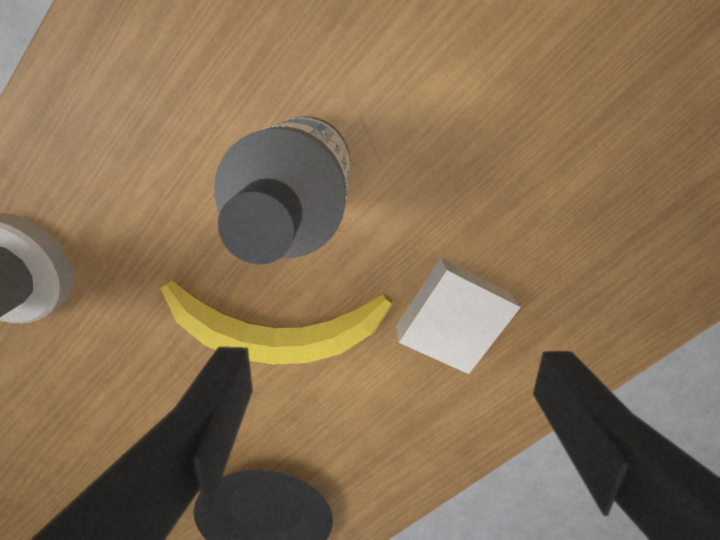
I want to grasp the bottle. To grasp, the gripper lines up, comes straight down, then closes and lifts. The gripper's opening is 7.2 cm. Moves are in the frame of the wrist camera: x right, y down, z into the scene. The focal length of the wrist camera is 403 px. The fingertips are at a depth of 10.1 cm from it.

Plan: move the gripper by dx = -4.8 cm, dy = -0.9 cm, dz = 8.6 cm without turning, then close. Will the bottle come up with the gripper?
No.
